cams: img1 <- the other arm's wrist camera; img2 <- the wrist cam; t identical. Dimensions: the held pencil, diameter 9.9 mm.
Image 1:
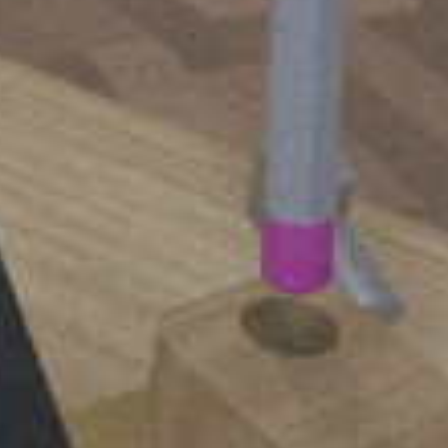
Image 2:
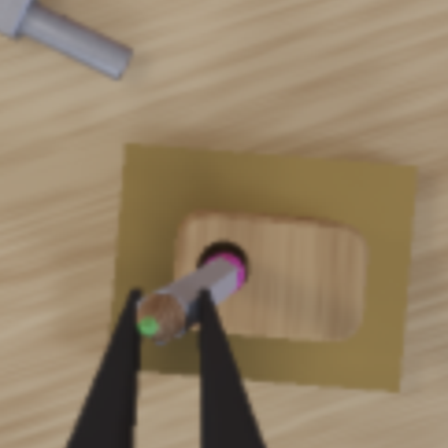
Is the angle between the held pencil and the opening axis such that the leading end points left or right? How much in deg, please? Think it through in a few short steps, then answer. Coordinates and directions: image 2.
Leading end at (225, 273)
50 mm back along its center line: (196, 293)
If it were straight, that would be at (233, 294)
The difference has a component of 37.1 px left
At about 4.8 px/mm, that's 37.1 / 4.8 = 7.7 mm
Its rear end leans asin(7.7 / 50) = 9° that way, so its leading end points right
Final answer: right, 9°

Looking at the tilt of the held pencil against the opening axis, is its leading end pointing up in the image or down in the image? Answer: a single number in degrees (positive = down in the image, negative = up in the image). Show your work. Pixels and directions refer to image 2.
Leading end at (225, 273)
50 mm back along its center line: (196, 293)
If it were straight, that would be at (233, 294)
The difference has a component of 0.6 px up in the image
At about 4.77 px/mm, that's 0.6 / 4.77 = 0.1 mm
Its rear end leans asin(0.1 / 50) = 0° that way
Final answer: 0

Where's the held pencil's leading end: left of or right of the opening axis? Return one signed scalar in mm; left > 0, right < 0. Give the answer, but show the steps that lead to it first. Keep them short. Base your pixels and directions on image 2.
Leading end at (225, 273), opening at (223, 267)
Gap along the axis ≈ 8.1 mm
Pushed straight in, it lands at (224, 270)
Its miss has a component of 0.8 px right
Scale that way ≈ 3.84 px/mm
Offset = 0.8 / 3.84 = 0.2 mm
Final answer: -0.2

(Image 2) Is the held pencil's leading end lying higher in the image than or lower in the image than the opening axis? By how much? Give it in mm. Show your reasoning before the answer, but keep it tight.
Leading end at (225, 273), opening at (223, 267)
Gap along the axis ≈ 8.1 mm
Pushed straight in, it lands at (224, 270)
Its miss has a component of 3.1 px down in the image
Scale that way ≈ 3.81 px/mm
Offset = 3.1 / 3.81 = 0.8 mm
Final answer: lower, 0.8 mm
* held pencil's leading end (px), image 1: (296, 281)
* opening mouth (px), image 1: (290, 326)
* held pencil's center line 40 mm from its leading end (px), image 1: (308, 9)
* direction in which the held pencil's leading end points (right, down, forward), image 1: [0.02, 0.94, 0.33]
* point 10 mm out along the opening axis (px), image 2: (224, 270)
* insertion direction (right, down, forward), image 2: [0.00, 0.01, 1.00]
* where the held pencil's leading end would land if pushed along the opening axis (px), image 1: (287, 329)
